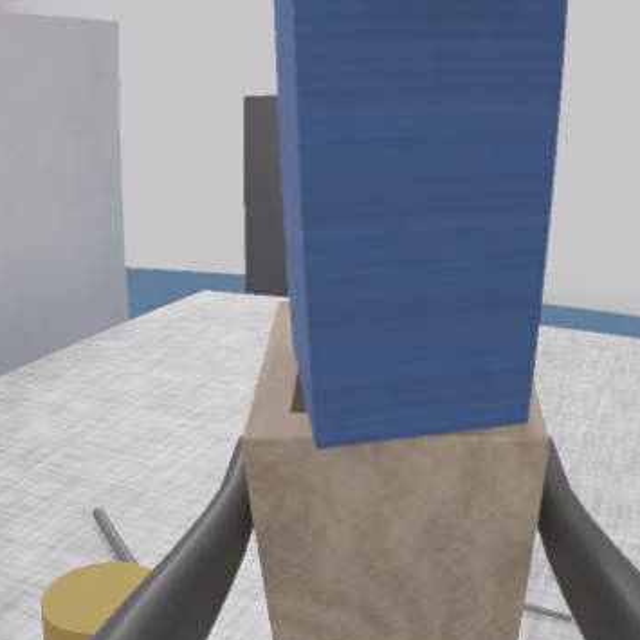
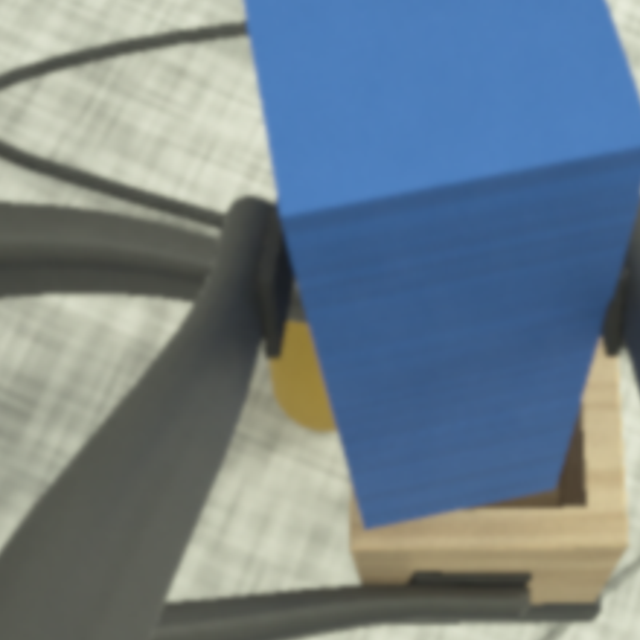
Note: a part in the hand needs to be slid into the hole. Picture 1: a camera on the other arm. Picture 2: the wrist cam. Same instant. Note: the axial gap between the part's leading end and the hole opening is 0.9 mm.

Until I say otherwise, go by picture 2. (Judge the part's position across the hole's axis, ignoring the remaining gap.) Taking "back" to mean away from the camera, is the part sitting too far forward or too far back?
too far forward

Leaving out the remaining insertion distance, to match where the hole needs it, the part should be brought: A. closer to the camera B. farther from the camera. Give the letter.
B

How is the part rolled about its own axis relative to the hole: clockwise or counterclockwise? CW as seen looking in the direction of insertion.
counterclockwise

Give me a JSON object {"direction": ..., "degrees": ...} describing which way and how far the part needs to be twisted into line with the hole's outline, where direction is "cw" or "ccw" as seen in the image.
{"direction": "cw", "degrees": 12.2}

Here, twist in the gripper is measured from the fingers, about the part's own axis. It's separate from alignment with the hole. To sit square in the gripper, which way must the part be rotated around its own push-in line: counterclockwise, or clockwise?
It must be rotated clockwise, by 12.2 degrees.
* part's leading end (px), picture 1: (401, 378)
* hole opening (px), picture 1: (395, 358)
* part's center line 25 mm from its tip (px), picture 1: (402, 214)
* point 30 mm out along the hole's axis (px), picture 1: (395, 167)
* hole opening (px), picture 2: (486, 416)
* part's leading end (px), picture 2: (439, 419)
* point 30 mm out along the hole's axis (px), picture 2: (493, 343)
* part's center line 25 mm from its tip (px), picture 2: (437, 361)
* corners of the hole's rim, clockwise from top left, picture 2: (390, 327), (578, 325), (587, 507), (389, 510)
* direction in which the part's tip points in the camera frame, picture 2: [-0.02, 0.45, 0.90]
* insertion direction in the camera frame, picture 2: [-0.02, 0.45, 0.89]
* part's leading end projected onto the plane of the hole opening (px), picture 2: (439, 421)
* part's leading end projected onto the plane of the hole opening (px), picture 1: (401, 384)
